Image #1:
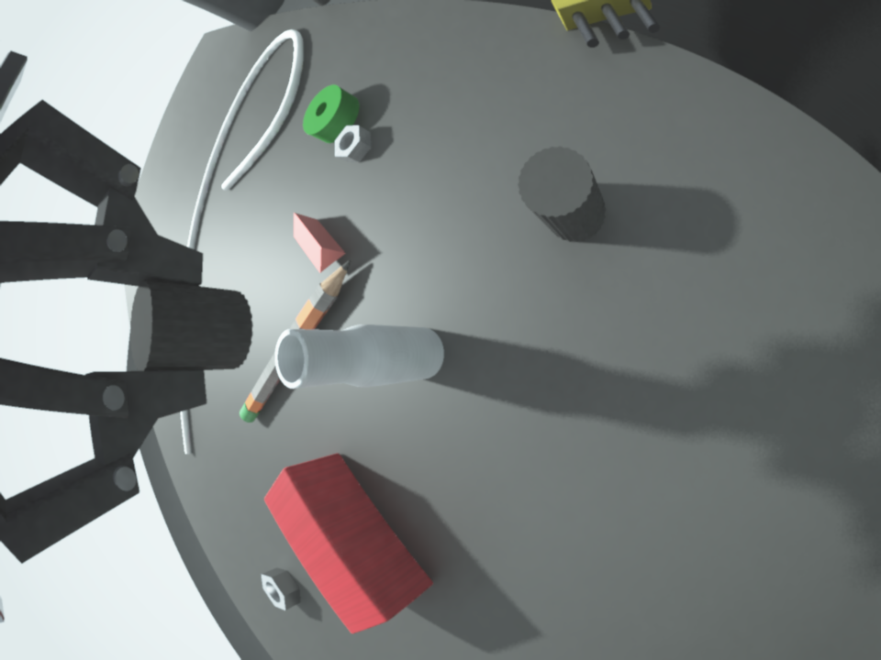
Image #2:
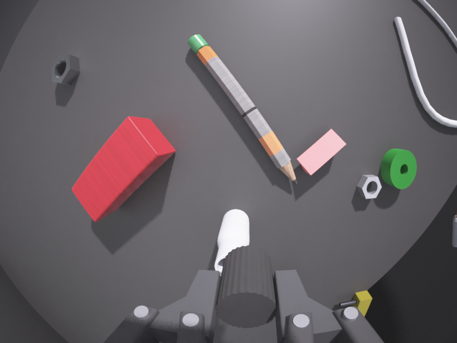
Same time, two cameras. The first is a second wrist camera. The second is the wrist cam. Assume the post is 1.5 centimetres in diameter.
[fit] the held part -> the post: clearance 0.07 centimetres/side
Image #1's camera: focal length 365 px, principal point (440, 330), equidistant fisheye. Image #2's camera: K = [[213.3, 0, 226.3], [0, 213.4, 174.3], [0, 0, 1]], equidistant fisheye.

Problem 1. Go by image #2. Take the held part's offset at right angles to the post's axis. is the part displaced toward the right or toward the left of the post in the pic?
toward the right
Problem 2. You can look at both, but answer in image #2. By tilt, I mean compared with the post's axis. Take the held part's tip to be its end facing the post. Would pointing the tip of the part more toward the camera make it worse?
Yes
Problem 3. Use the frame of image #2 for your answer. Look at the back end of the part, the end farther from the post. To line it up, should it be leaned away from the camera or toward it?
Toward it
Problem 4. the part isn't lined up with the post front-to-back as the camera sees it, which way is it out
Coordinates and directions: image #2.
forward, toward the camera
